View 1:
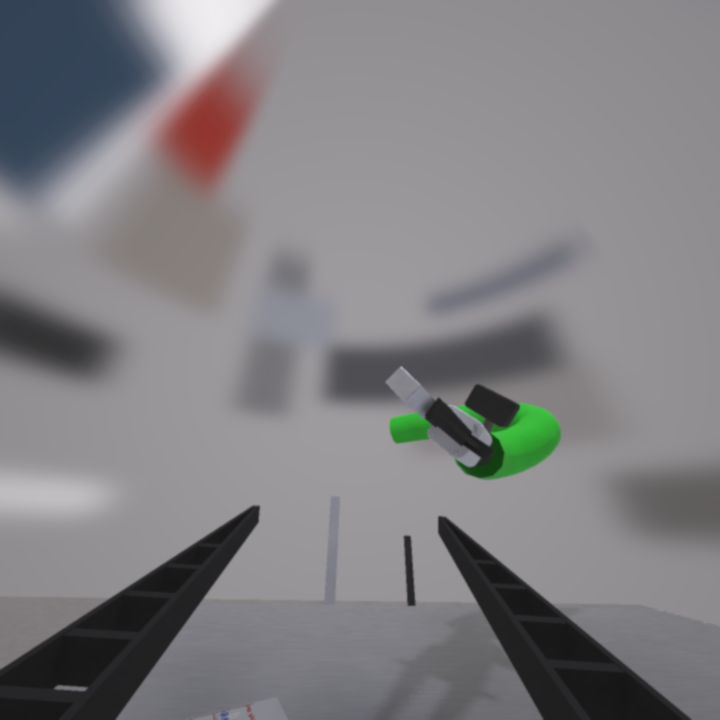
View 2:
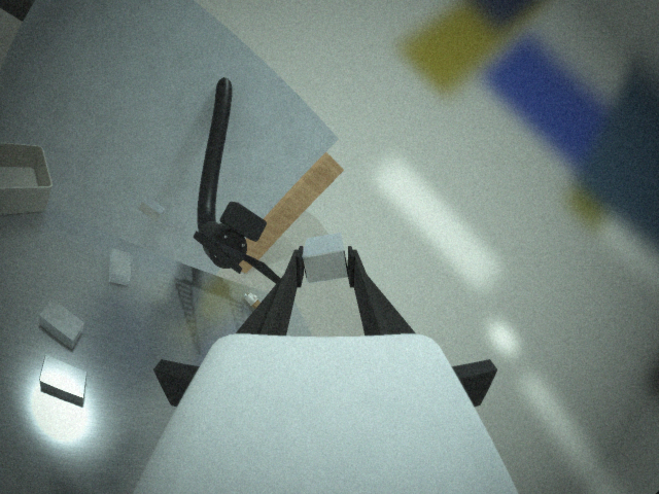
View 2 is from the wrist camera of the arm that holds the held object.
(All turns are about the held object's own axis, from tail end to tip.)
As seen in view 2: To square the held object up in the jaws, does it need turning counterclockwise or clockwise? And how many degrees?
clockwise, 10°
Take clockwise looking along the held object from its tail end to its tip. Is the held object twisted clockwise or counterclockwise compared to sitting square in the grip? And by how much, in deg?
counterclockwise, 10°
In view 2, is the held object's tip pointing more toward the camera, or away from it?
away
